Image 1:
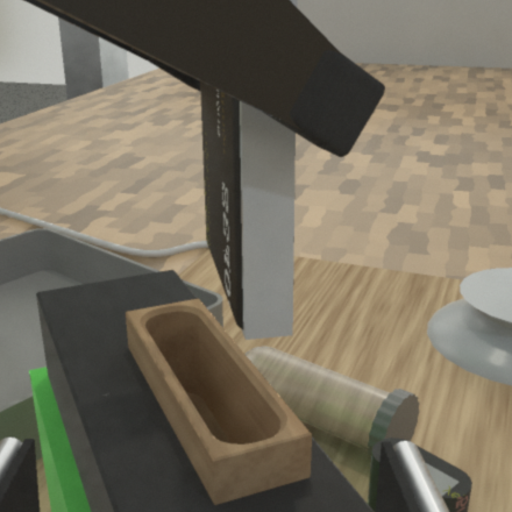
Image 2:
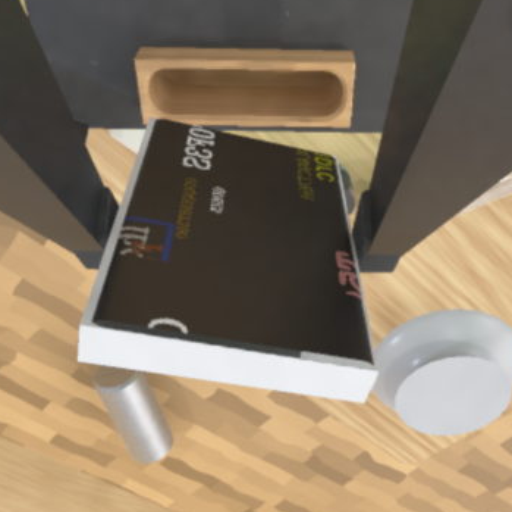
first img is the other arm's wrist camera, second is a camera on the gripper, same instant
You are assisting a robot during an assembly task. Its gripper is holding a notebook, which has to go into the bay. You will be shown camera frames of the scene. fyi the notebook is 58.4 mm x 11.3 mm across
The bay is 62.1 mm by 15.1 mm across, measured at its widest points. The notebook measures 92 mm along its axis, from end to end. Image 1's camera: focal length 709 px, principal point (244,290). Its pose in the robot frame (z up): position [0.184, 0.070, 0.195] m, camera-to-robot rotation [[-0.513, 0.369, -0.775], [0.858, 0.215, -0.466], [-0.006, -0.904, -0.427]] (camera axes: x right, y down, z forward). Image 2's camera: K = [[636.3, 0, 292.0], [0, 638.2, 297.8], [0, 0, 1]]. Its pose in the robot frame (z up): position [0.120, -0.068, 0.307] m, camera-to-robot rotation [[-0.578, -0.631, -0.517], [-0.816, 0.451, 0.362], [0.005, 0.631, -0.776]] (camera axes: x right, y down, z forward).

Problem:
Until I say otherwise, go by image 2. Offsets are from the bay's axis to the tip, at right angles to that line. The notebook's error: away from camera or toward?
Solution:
Away from the camera.

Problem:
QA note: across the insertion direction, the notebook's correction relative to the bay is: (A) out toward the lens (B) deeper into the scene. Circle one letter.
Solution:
A

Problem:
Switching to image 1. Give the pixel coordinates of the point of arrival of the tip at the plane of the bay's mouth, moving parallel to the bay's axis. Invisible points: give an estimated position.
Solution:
(244,353)

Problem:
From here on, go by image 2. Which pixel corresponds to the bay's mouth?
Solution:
(246,94)

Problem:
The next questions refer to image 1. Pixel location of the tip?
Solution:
(243,280)

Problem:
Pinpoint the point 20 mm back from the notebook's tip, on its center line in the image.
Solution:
(242,195)

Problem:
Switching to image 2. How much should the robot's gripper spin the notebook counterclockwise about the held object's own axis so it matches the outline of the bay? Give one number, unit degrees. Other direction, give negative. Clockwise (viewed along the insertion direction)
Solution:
13

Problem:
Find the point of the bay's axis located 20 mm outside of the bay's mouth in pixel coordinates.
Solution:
(242,120)

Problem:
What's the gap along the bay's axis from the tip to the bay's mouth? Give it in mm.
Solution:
19.6 mm

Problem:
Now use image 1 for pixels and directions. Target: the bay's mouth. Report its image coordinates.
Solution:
(204,363)

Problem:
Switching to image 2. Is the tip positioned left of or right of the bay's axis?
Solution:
right

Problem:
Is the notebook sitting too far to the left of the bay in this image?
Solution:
No

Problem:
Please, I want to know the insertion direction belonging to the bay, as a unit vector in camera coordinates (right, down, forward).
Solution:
[0.00, -0.63, 0.78]

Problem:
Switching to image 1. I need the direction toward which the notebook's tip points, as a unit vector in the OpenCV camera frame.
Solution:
[0.02, 0.92, 0.40]

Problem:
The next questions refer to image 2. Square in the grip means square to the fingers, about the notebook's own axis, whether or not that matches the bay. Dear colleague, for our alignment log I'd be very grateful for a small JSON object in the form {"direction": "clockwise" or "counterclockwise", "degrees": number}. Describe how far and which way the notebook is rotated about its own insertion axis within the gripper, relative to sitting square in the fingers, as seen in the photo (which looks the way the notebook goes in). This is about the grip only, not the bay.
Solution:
{"direction": "clockwise", "degrees": 13}

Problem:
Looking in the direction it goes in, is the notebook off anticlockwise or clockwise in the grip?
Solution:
clockwise

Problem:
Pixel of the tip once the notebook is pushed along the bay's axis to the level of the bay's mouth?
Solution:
(247,125)

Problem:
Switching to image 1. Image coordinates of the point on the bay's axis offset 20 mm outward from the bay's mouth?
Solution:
(202,286)

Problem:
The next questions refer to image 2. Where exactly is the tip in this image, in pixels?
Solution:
(244,152)

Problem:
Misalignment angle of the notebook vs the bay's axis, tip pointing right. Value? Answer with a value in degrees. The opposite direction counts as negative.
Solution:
-2

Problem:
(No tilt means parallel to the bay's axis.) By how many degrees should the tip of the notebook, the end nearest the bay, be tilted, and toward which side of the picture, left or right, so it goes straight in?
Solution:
2° to the right
